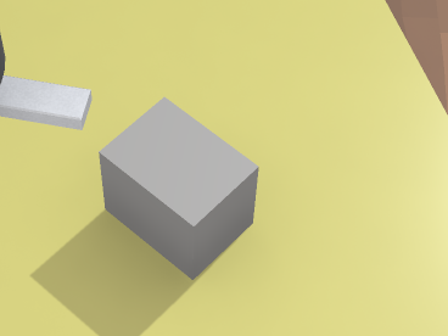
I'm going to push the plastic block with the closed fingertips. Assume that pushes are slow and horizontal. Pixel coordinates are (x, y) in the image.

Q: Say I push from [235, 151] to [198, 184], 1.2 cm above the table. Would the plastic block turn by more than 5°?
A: No.
